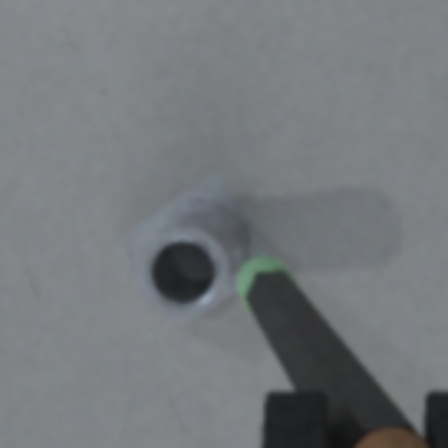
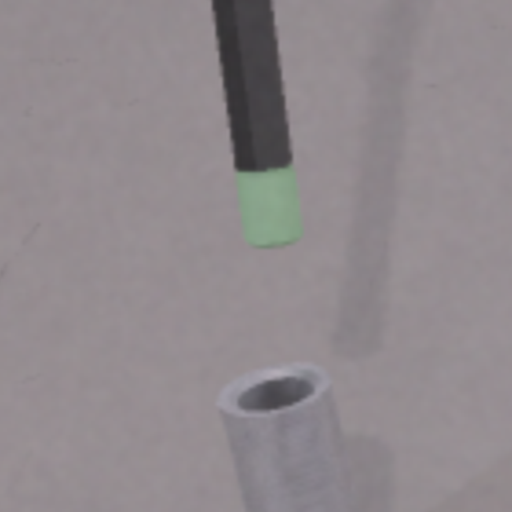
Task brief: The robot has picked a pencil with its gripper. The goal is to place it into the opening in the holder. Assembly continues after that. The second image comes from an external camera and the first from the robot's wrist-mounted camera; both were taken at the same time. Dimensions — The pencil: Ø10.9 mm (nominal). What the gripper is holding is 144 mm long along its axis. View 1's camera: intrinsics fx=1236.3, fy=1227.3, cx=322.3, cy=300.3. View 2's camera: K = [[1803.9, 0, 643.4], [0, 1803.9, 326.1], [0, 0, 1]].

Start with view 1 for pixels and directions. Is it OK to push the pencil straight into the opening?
No. Swing the pencil's rear end 9 degrees to the left, pivoting on its leading end. Shift the pencil 18 mm to the left. Then push it straight in.
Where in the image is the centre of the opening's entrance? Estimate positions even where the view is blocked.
(182,273)
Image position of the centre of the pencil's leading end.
(263,282)
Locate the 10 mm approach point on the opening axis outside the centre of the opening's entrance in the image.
(177,279)
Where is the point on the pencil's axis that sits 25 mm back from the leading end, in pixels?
(279,305)
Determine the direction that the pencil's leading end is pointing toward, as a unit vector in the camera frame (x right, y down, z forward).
[-0.16, -0.18, 0.97]
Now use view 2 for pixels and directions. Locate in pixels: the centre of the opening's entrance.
(274,389)
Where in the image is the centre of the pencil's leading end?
(274,241)
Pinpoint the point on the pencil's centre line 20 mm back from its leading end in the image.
(260,136)
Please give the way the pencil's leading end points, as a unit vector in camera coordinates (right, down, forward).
[0.07, 0.95, 0.30]
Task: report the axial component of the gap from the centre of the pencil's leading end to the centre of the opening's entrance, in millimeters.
21
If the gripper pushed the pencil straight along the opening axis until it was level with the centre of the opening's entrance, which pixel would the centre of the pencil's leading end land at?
(297,343)
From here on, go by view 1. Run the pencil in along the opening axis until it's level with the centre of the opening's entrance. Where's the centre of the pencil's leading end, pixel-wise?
(267,268)
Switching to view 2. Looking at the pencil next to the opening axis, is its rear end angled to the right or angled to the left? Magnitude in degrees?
5 degrees right
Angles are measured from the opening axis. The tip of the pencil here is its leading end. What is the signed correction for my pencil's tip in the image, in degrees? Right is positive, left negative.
5°
